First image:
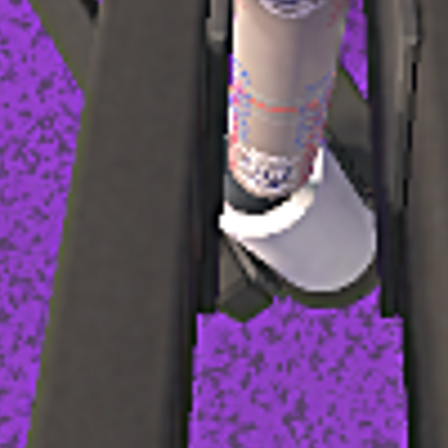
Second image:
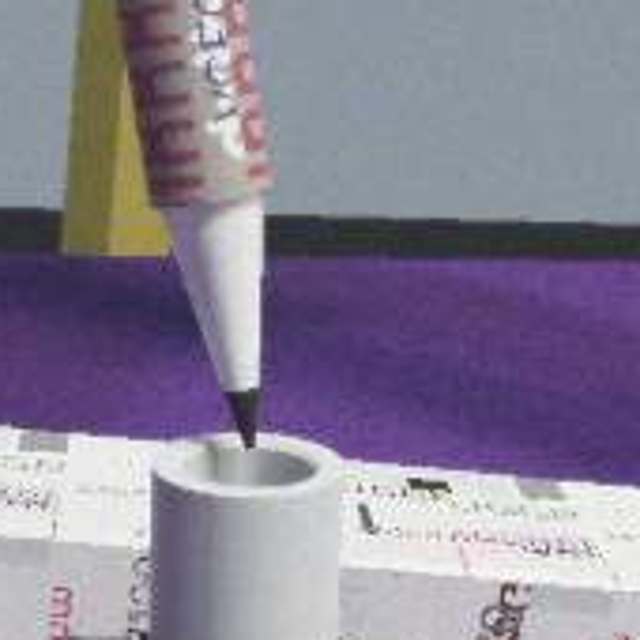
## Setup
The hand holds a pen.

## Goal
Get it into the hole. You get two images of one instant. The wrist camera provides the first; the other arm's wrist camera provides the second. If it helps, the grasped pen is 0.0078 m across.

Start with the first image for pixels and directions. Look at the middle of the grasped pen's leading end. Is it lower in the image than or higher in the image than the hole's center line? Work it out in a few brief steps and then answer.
Leading end at (268, 190), hole at (256, 168)
Gap along the axis ≈ 0.2 mm
Pushed straight in, it lands at (269, 190)
Its miss has a component of 22.9 px down in the image
Scale that way ≈ 10.69 px/mm
Offset = 22.9 / 10.69 = 2.1 mm
=> Lower
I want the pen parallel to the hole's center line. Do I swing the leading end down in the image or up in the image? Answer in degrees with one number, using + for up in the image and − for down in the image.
1
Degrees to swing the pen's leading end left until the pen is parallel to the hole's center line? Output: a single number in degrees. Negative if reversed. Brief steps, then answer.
Leading end at (268, 190)
50 mm back along its center line: (285, 55)
If it were straight, that would be at (140, 66)
The difference has a component of 141.6 px right
At about 13.33 px/mm, that's 141.6 / 13.33 = 10.6 mm
Its rear end leans asin(10.6 / 50) = 12° that way, so its leading end points left
=> -12
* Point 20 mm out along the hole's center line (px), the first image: (212, 124)
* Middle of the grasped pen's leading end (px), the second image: (250, 447)
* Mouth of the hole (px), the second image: (248, 463)
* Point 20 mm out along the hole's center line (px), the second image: (260, 148)
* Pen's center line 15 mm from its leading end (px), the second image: (213, 218)
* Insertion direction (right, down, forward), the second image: [-0.05, 0.92, 0.38]
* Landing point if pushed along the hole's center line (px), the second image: (249, 450)
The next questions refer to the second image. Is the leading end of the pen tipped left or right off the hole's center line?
Right
